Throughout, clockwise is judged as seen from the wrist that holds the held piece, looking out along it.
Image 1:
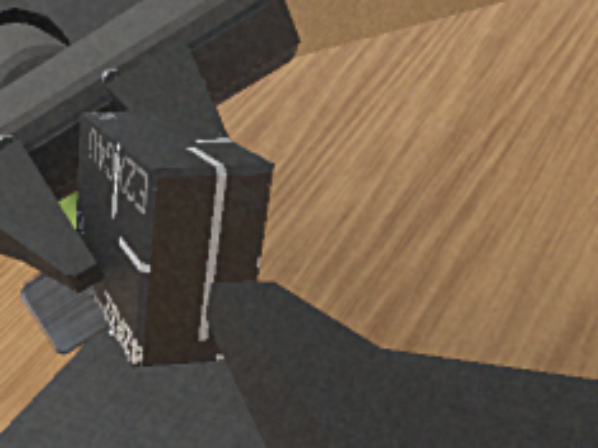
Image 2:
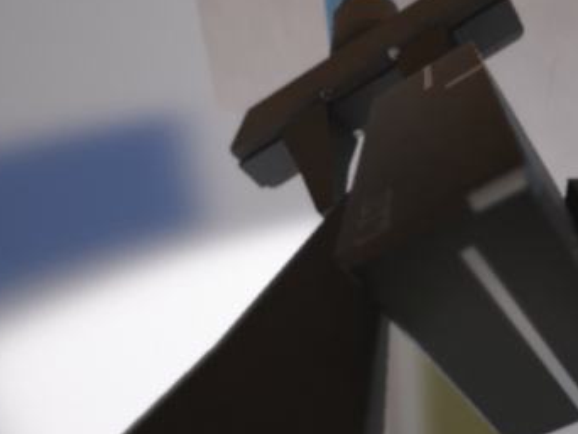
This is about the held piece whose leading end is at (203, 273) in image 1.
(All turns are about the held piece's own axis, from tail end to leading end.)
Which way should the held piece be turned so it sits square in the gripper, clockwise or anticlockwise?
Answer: Clockwise
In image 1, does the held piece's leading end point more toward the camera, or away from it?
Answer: Toward
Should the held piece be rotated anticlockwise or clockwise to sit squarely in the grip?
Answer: Clockwise
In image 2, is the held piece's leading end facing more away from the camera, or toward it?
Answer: Away
